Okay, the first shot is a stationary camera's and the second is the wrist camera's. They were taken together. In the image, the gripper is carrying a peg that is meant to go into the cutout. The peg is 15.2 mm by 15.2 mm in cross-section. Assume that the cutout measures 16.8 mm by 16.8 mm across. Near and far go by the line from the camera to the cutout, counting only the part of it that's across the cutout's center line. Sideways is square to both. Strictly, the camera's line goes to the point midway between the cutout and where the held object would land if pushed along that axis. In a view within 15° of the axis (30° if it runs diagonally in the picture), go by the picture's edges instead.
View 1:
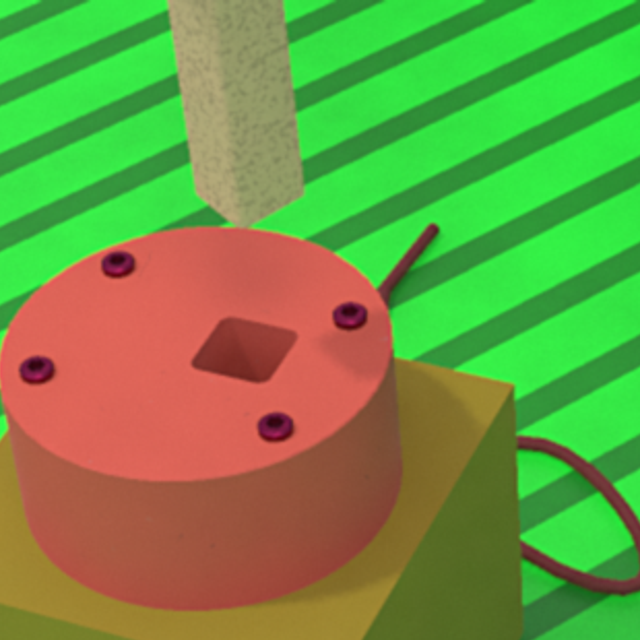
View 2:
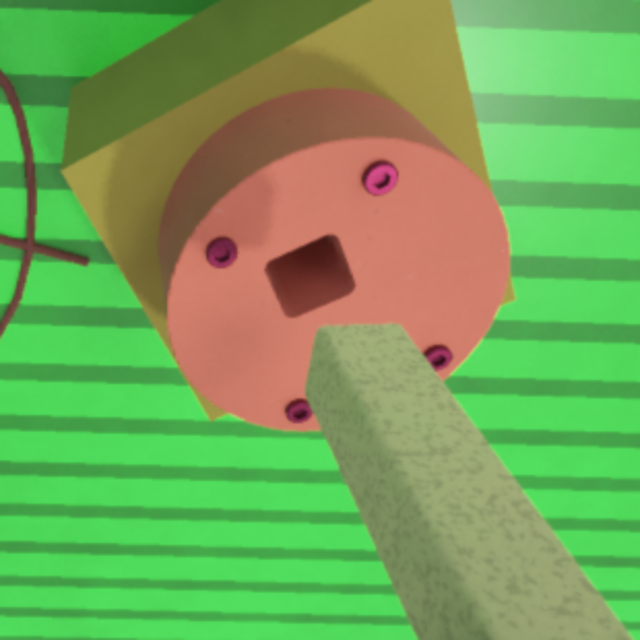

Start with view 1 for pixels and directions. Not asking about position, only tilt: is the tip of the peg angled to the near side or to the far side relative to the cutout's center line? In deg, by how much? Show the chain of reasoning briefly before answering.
Tip at [250, 192]
30 mm back along its center line: [232, 58]
If it were straight, that would be at [234, 52]
The difference has a component of 5.8 px to the near side
At about 3.22 px/mm, that's 5.8 / 3.22 = 1.8 mm
Its rear end leans asin(1.8 / 30) = 3° that way, so its tip points to the far side
=> 3 deg to the far side
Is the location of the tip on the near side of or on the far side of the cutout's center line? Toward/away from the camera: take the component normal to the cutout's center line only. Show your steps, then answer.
View 1: tip at [250, 192], cutout at [244, 349]
View 2: tip at [352, 361], cutout at [310, 277]
Let g be the gap along the axis, d the offset away from view 1's camera, and s the offset to the right in view 1
s ≈ 4.4 mm
In view 1 it looks 28.2 mm out along the axis: 0.78 g + 0.63 d = 28.2
In view 2 it looks 0.5 mm across the axis (right is positive): -0.88 d - 0.47 s = 0.5
Solving: g = 38.5 mm, d = -2.9 mm
=> near side
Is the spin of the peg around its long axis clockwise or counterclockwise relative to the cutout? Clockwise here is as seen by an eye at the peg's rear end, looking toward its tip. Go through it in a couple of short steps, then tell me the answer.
Across its tip, its midline runs from [216, 210] to [283, 173]
Matched to the cutout, that would run from [232, 218] to [267, 166]
So it's rolled about 28° clockwise
=> clockwise
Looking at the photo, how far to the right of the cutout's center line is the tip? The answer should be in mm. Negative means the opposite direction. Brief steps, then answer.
Tip at [250, 192], cutout at [244, 349]
Gap along the axis ≈ 38.8 mm
Pushed straight in, it lands at [268, 356]
Its miss has a component of 23.2 px right
Scale that way ≈ 5.22 px/mm
Offset = 23.2 / 5.22 = 4.4 mm
=> 4.4
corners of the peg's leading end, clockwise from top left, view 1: [192, 191], [258, 154], [308, 193], [241, 231]
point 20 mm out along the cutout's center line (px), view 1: [234, 267]
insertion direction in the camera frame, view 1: [0.08, 0.71, 0.70]
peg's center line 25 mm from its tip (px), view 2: [405, 453]
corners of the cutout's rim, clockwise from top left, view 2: [261, 264], [335, 230], [358, 290], [287, 321]
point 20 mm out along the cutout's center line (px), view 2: [332, 326]
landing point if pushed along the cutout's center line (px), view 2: [304, 258]
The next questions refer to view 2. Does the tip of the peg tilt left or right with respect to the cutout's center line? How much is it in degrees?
3 deg left
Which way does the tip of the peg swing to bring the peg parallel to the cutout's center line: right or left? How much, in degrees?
3 deg right
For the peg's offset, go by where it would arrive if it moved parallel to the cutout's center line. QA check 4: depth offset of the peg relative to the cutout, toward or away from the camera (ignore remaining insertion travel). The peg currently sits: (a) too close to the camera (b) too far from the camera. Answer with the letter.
a
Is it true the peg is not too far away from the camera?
Yes
